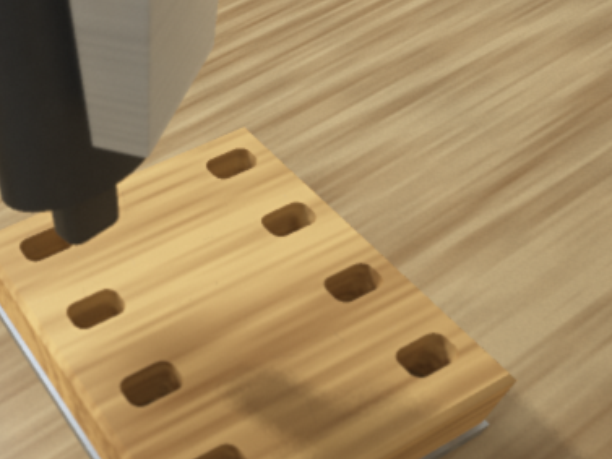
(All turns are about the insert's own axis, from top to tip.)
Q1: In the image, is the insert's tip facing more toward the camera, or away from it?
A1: away
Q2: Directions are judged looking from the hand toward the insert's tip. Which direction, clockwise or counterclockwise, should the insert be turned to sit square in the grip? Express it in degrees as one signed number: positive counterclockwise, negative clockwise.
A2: 26
